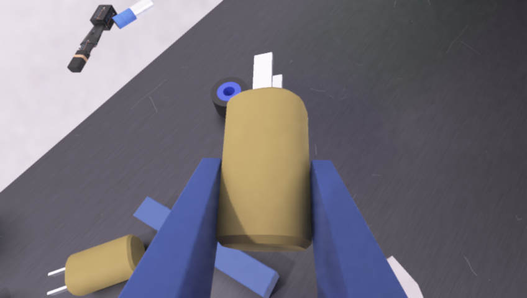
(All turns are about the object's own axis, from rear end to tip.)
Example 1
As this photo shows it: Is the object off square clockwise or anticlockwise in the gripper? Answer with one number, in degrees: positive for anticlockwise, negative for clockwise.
18

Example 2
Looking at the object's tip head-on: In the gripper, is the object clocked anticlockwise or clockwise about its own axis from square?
clockwise

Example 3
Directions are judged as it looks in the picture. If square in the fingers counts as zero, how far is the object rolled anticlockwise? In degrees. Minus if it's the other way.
18
